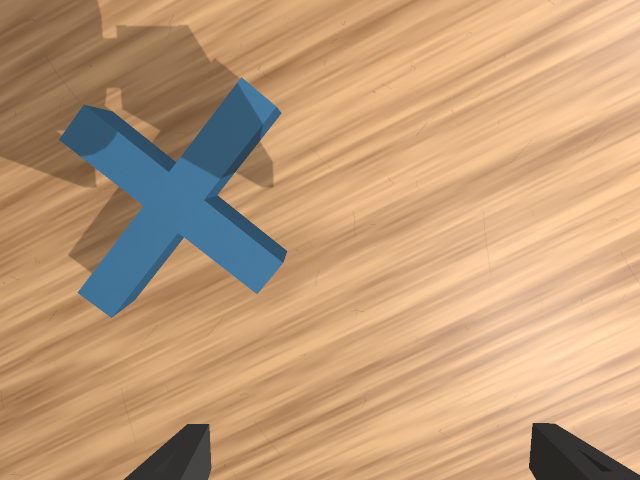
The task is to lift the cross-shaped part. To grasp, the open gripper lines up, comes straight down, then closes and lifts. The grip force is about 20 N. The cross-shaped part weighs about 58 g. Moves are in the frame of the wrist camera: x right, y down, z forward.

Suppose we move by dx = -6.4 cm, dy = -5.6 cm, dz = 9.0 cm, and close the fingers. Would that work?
Yes.
